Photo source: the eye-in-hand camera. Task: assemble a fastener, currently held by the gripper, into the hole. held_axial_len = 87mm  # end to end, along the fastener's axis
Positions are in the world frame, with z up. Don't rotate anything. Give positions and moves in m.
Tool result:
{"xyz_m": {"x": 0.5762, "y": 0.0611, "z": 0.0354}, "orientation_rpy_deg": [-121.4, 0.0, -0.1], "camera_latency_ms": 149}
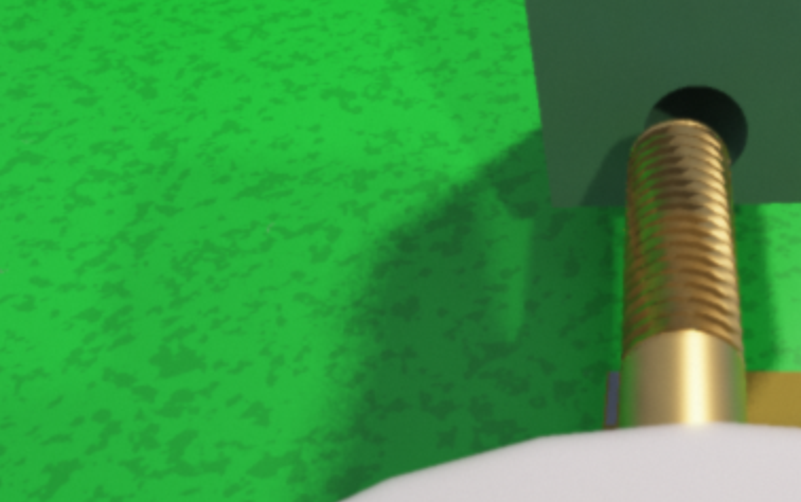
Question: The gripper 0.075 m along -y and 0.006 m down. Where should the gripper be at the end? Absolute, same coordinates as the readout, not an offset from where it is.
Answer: {"x": 0.5762, "y": -0.0139, "z": 0.0294}
